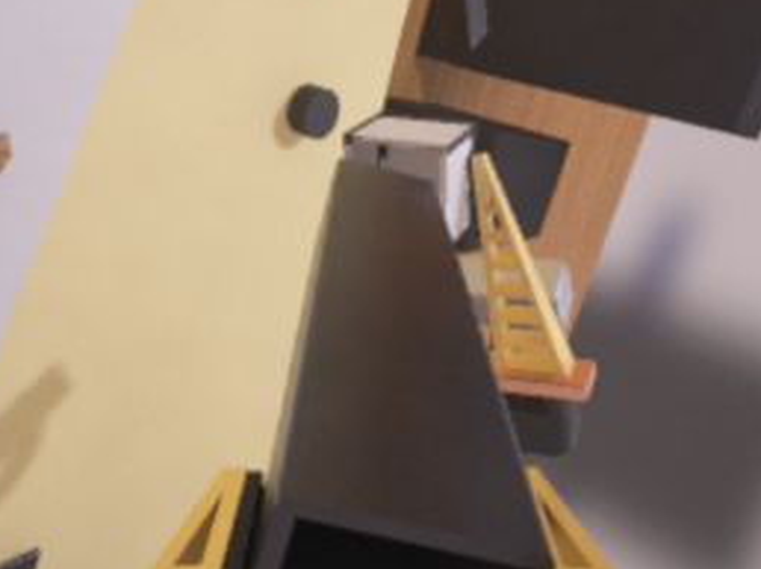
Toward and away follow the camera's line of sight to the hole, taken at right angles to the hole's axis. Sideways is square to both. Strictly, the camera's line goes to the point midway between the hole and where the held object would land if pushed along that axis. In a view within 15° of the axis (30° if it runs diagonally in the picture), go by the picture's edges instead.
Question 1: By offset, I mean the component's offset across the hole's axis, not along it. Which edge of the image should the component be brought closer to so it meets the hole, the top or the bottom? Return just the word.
top

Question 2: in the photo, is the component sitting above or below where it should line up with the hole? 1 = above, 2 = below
2

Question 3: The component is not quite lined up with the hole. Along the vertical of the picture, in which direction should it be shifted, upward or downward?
Upward

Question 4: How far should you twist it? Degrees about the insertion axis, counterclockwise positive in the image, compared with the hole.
+16

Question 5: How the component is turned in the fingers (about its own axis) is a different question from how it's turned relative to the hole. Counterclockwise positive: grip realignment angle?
+16°

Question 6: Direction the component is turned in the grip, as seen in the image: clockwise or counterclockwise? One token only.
clockwise

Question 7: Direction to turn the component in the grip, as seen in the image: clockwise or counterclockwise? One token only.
counterclockwise

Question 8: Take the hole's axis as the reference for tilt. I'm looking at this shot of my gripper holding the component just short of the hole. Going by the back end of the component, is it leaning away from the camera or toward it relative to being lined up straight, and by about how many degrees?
Toward the camera, 23°

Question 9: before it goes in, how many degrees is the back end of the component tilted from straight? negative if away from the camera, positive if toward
+23°
